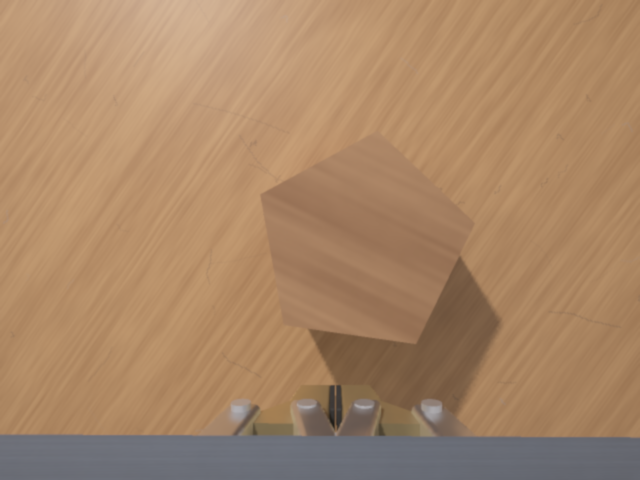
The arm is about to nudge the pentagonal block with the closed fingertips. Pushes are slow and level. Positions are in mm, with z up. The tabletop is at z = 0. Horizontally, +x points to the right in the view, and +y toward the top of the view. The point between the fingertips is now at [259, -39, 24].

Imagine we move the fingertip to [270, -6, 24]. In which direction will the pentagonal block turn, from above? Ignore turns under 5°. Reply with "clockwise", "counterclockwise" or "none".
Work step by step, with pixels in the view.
The push goes from [335, 425] to [375, 304].
In the view, it goes mostly up.
The center of mass is at [358, 242].
The push's line passes right of the center of mass.
Pushing up, right of the center of mass, turns it counterclockwise.
Answer: counterclockwise
